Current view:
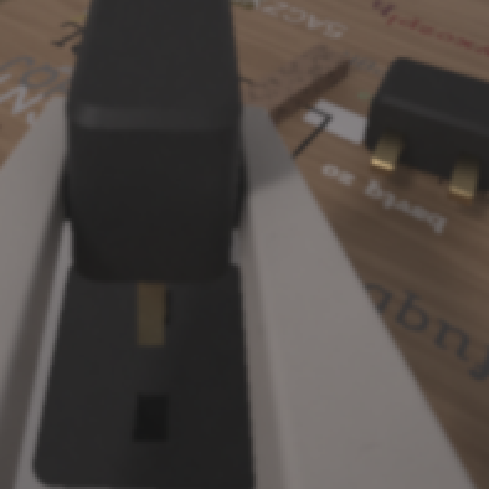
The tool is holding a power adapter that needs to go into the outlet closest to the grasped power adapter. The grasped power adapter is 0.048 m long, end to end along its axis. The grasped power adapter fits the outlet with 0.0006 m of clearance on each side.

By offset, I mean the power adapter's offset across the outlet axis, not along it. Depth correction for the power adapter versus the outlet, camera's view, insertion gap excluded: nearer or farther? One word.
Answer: nearer
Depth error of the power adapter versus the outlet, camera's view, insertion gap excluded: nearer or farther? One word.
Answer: farther
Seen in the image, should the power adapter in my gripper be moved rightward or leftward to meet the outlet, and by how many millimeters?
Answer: Rightward, 0.9 mm
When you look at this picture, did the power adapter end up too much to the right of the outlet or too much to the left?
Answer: left
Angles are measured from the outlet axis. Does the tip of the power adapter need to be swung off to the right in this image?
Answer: No.
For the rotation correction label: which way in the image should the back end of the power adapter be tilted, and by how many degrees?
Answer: Right, 2°
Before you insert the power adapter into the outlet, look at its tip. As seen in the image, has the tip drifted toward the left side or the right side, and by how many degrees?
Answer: The right side, 2 degrees
